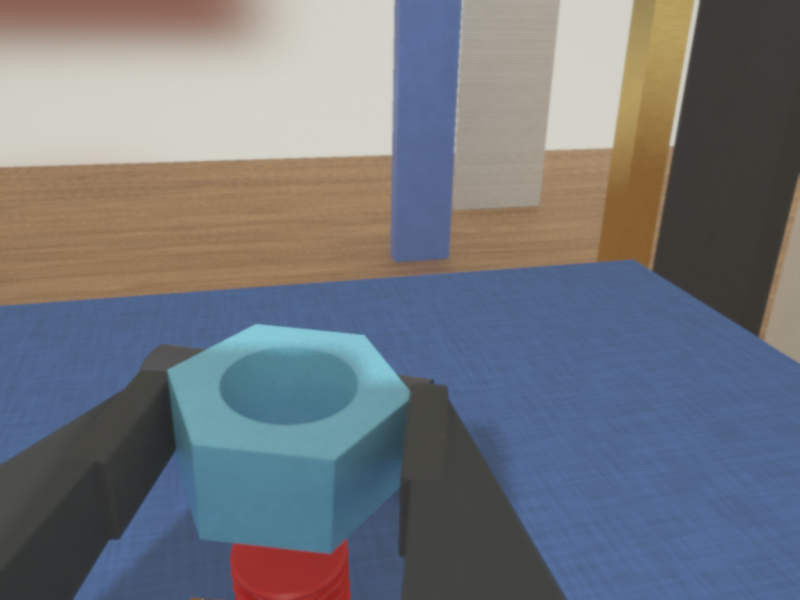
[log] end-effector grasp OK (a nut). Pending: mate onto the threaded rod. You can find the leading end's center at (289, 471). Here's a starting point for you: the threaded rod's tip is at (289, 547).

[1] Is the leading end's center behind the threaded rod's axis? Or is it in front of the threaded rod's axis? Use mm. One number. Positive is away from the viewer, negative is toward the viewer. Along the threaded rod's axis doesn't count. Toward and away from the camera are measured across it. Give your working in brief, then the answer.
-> Leading end at (289, 471), threaded rod at (289, 547)
Gap along the axis ≈ 13.6 mm
Pushed straight on, it lands at (294, 532)
Its miss has a component of 14.4 px away from the viewer
Scale that way ≈ 4.58 px/mm
Offset = 14.4 / 4.58 = 3.1 mm
So: 3.1
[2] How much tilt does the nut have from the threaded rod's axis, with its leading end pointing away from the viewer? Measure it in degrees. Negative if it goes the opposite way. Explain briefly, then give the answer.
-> If it were straight, the nut would be seen about 48° from end-on
It's seen about 49° from end-on
Its tail end leans 49 - 48 = 1° away from the viewer, so its leading end points toward the viewer
So: -1
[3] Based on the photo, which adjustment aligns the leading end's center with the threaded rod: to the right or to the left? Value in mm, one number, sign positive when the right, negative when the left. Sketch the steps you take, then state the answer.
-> Leading end at (289, 471), threaded rod at (289, 547)
Gap along the axis ≈ 13.6 mm
Pushed straight on, it lands at (294, 532)
Its miss has a component of 6.3 px to the right
Scale that way ≈ 6.1 px/mm
Offset = 6.3 / 6.1 = 1.0 mm
So: -1.0
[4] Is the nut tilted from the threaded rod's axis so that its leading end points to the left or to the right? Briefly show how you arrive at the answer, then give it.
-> Leading end at (289, 471)
10 mm back along its center line: (289, 420)
If it were straight, that would be at (285, 421)
The difference has a component of 4.1 px to the right
At about 6.63 px/mm, that's 4.1 / 6.63 = 0.6 mm
Its tail end leans asin(0.6 / 10) = 3° that way, so its leading end points to the left
So: Left
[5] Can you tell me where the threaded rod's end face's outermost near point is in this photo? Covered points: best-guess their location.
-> (292, 593)
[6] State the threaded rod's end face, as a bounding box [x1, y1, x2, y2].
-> [233, 507, 344, 594]
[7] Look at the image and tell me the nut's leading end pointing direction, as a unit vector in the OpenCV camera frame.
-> [-0.07, 0.89, 0.46]
